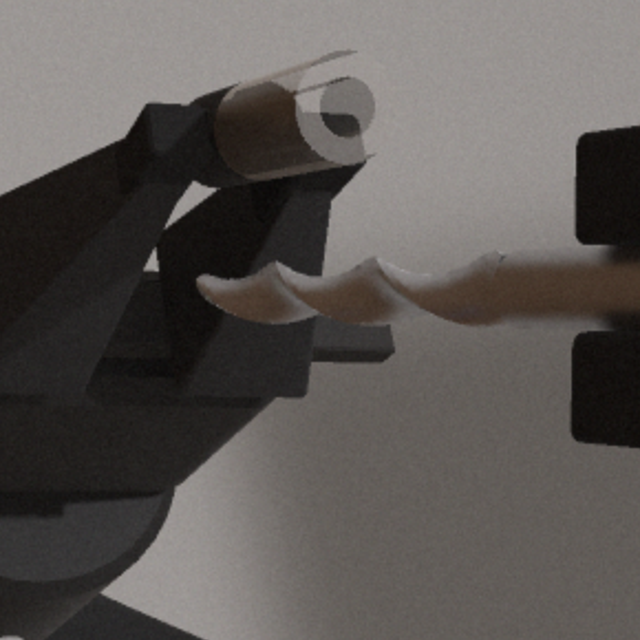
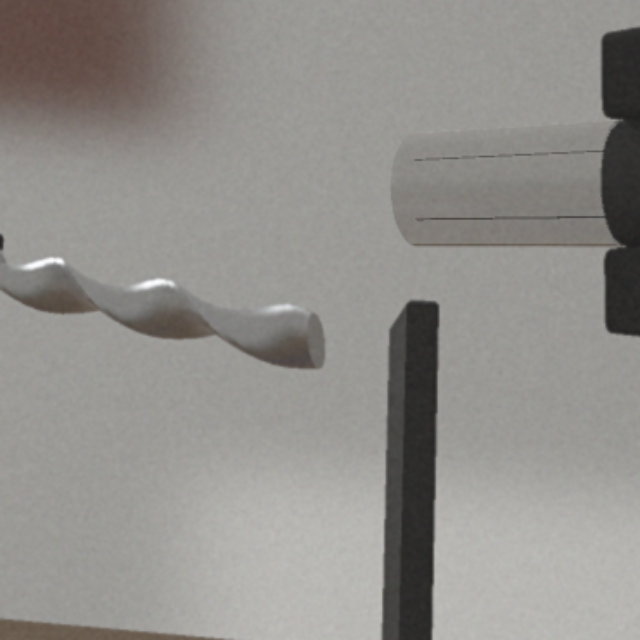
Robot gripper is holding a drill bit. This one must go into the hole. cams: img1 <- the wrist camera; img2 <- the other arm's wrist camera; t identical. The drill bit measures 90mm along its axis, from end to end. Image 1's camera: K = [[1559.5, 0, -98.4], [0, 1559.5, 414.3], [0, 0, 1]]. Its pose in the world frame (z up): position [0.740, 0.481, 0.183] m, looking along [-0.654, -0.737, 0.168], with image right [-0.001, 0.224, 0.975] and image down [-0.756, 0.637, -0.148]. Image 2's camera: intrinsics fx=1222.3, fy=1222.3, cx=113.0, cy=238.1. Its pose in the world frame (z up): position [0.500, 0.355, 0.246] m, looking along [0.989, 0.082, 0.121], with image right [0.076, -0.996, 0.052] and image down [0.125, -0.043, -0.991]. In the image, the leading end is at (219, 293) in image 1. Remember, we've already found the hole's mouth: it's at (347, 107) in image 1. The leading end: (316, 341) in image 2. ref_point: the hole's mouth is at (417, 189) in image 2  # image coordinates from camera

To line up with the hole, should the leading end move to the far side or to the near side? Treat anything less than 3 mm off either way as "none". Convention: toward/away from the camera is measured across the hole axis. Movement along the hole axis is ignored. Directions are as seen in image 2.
far side
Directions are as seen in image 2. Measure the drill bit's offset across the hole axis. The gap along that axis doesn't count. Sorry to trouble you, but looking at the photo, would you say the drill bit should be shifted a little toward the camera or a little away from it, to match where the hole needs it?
away
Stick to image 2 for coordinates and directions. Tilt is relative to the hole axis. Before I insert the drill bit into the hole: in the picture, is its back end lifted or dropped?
Lifted
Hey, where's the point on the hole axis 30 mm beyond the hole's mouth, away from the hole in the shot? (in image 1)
(494, 69)
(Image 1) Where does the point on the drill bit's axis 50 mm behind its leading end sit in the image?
(520, 289)
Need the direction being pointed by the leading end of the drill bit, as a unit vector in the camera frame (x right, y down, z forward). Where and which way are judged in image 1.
[-0.34, -0.07, 0.94]
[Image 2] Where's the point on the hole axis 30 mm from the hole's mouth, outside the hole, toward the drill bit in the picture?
(213, 195)
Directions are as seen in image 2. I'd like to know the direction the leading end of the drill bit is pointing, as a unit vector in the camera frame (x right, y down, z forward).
[0.76, 0.13, -0.64]
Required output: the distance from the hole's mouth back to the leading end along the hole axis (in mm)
0.6 mm
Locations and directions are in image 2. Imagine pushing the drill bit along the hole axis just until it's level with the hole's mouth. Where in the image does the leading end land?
(321, 341)
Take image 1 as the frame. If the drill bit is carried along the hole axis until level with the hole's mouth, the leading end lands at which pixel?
(217, 293)
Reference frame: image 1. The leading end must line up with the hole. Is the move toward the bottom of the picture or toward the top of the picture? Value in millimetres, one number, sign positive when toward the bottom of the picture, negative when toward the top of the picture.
-19.5
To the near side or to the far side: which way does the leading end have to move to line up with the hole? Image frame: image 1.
far side
